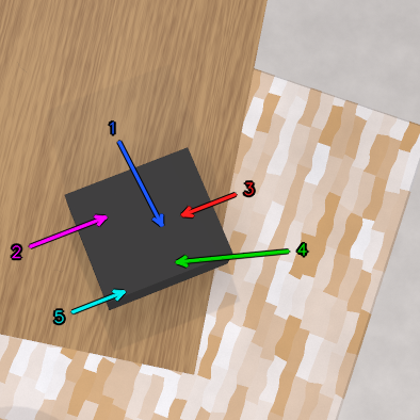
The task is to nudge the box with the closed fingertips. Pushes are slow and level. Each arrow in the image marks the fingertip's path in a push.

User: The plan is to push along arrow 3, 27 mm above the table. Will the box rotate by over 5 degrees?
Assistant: No.
